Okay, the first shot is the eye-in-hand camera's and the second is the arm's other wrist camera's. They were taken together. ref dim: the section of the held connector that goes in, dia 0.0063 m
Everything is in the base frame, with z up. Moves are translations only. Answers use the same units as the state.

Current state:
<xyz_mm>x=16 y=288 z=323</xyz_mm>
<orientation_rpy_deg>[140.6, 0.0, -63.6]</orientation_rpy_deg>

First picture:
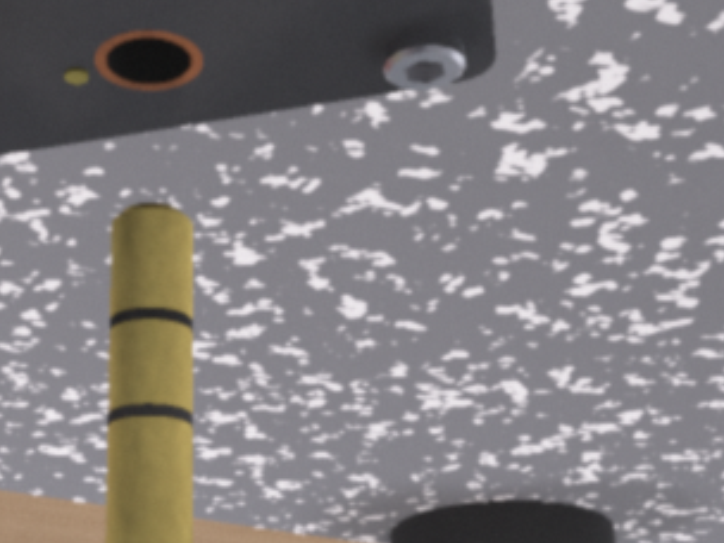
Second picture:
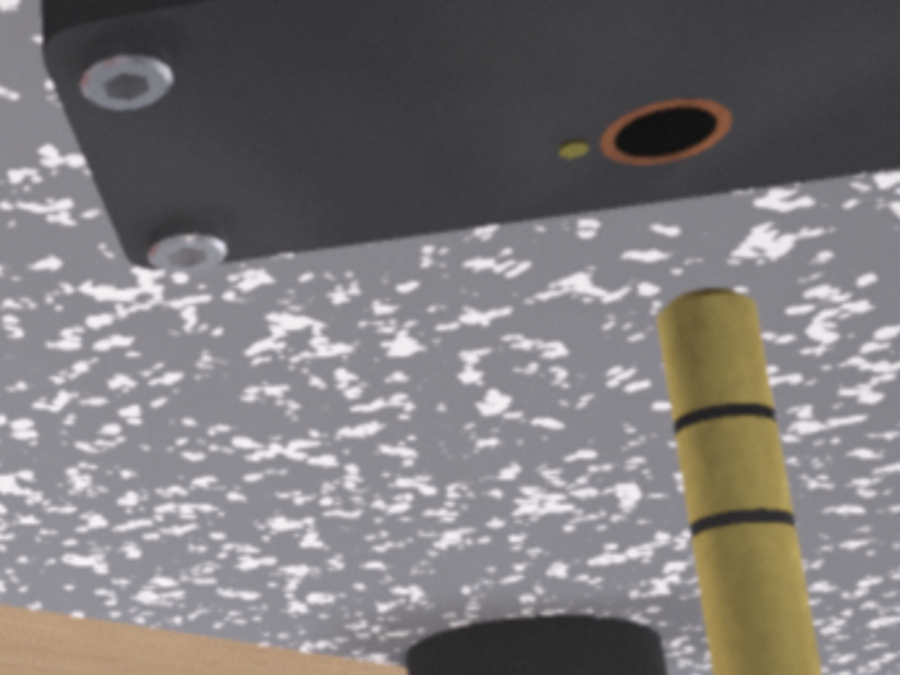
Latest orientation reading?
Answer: [140.6, 0.0, -63.6]
